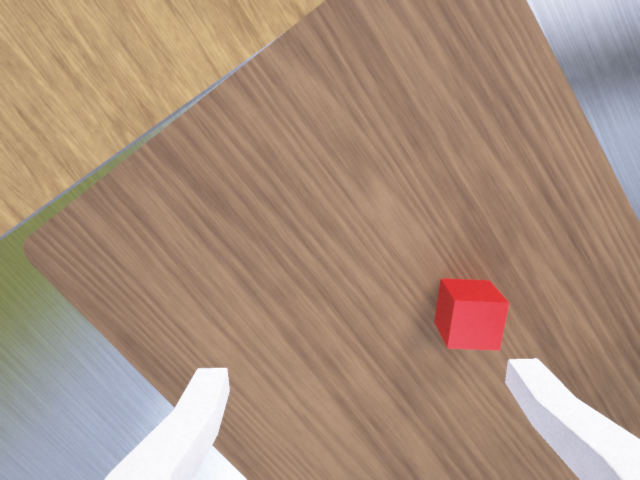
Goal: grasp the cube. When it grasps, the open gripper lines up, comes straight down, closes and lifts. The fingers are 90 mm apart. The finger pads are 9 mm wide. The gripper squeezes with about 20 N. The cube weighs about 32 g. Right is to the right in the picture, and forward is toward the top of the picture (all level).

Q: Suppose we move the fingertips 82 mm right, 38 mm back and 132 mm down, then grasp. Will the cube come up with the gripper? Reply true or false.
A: true

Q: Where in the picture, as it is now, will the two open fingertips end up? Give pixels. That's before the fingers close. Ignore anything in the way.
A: (402, 301) and (546, 297)

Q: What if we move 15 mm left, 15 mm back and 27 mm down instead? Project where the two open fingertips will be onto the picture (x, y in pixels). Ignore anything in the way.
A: (203, 370) and (435, 363)

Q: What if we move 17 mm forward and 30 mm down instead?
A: (239, 291) and (480, 284)
